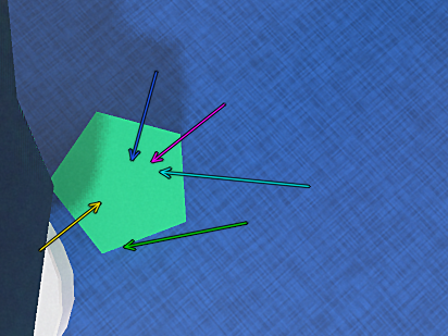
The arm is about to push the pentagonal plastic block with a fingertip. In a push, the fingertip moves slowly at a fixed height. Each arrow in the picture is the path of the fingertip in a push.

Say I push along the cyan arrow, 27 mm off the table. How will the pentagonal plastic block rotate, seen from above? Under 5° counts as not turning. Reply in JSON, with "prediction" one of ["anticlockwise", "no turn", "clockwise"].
{"prediction": "anticlockwise"}
